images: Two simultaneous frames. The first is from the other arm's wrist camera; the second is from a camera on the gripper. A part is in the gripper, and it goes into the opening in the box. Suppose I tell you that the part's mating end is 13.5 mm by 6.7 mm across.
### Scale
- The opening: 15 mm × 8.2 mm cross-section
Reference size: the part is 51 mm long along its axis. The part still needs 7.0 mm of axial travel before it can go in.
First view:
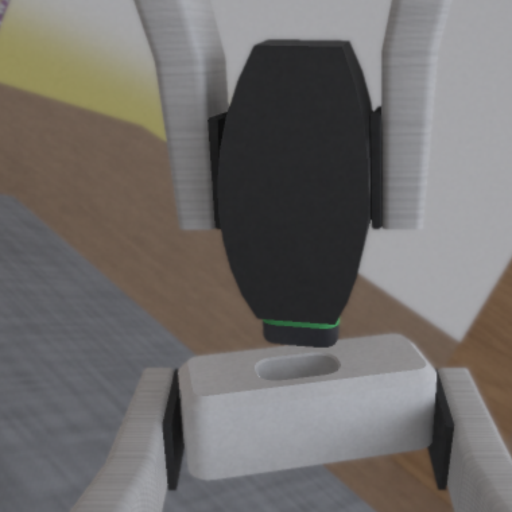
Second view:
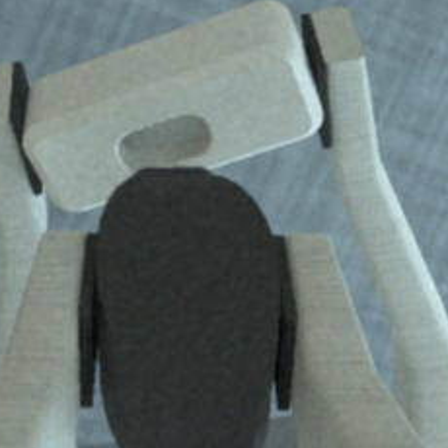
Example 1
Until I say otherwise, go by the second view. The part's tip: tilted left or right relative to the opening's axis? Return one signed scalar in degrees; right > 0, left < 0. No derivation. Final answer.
-1.2
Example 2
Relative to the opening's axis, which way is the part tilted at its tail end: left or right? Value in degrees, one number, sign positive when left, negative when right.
-1.2
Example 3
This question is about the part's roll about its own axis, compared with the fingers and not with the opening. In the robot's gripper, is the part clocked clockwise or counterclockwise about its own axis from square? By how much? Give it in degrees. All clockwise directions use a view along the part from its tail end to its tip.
0.1° clockwise
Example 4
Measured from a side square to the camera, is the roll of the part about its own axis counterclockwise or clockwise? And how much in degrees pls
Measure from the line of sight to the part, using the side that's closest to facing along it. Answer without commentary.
5.7° clockwise
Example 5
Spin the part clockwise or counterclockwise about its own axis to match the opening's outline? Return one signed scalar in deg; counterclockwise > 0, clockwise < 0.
22.0
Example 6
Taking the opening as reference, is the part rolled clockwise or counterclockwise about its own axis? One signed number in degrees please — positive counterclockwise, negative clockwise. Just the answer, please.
-22.0
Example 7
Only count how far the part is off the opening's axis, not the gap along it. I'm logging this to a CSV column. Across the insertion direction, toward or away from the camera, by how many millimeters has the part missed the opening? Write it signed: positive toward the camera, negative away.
-2.4
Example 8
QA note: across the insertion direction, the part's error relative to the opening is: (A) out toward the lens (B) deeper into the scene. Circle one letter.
B
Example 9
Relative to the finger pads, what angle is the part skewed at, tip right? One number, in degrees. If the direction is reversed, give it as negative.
-3.3
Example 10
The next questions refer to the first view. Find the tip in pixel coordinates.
(300, 338)
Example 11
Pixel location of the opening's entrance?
(297, 365)
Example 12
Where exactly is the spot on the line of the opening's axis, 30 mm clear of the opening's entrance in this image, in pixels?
(295, 209)
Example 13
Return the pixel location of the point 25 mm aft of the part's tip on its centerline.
(301, 202)
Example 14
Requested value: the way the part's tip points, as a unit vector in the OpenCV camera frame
[0.00, 0.93, 0.36]
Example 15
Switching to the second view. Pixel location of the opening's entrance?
(164, 145)
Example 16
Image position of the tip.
(172, 183)
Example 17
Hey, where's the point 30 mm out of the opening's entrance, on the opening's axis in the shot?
(171, 271)
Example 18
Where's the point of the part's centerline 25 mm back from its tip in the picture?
(183, 293)
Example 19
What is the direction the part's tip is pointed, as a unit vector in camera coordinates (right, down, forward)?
[-0.05, -0.53, 0.84]
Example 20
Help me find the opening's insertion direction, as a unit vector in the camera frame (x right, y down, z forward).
[-0.03, -0.54, 0.84]
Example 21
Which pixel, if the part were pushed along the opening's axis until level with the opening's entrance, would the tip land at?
(170, 157)
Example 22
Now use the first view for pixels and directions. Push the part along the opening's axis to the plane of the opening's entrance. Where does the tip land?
(301, 372)
